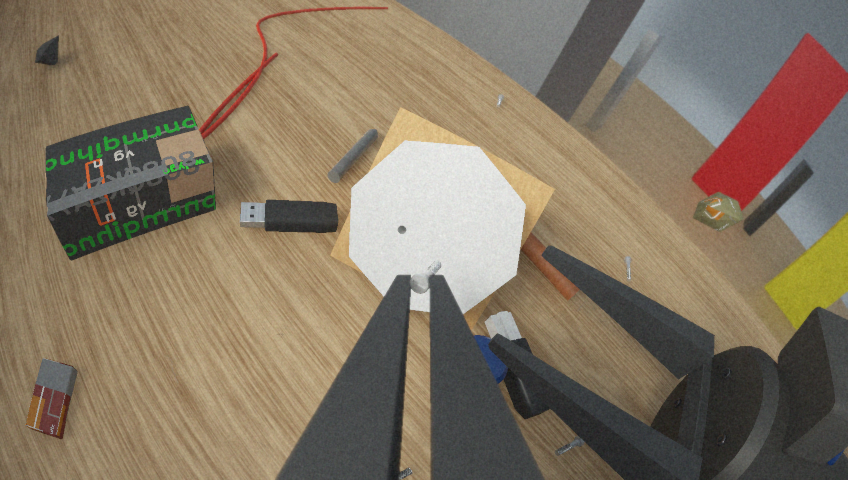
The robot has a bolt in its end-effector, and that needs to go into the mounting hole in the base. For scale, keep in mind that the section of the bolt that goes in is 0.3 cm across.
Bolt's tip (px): [437, 264]
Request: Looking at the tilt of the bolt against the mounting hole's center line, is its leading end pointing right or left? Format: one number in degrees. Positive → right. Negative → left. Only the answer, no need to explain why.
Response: 9
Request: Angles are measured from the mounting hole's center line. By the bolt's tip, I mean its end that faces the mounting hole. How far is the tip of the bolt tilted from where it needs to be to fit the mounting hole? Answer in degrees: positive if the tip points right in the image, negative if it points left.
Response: +9°
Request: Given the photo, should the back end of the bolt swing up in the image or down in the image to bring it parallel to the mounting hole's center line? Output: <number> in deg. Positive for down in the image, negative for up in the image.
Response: 0
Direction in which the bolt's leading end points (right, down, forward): [0.29, -0.22, 0.93]
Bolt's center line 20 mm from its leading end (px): [419, 284]
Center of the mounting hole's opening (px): [401, 229]
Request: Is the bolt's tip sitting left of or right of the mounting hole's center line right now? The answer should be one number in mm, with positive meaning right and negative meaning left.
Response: 17.1
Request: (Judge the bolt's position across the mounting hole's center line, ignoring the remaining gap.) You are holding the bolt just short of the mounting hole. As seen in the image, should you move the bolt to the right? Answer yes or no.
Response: No
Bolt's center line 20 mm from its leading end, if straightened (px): [430, 285]
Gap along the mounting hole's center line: 33.6 mm
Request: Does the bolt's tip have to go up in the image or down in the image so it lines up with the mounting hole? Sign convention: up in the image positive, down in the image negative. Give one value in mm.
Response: 4.0
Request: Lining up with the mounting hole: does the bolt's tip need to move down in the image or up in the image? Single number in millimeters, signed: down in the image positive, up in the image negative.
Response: -4.0
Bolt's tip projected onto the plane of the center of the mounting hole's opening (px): [444, 240]
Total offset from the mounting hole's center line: 17.6 mm
